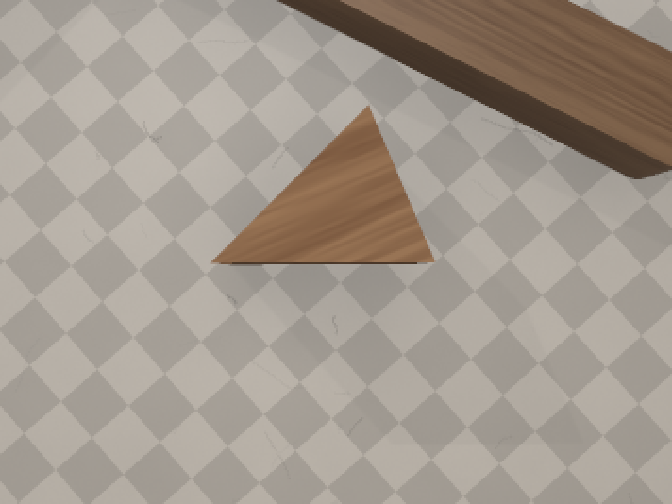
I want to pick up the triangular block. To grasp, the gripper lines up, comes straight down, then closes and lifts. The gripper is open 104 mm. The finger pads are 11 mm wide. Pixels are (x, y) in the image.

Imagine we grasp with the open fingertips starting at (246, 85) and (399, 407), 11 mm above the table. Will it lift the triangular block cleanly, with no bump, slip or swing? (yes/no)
yes
